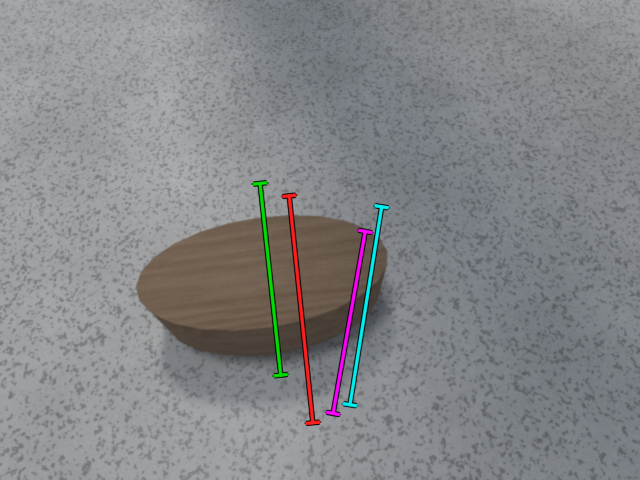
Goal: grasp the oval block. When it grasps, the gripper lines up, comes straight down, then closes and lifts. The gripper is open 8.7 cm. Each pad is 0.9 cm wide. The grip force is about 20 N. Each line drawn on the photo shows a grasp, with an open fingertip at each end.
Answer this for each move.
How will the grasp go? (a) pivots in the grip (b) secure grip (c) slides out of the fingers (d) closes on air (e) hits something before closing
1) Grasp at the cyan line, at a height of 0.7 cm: c
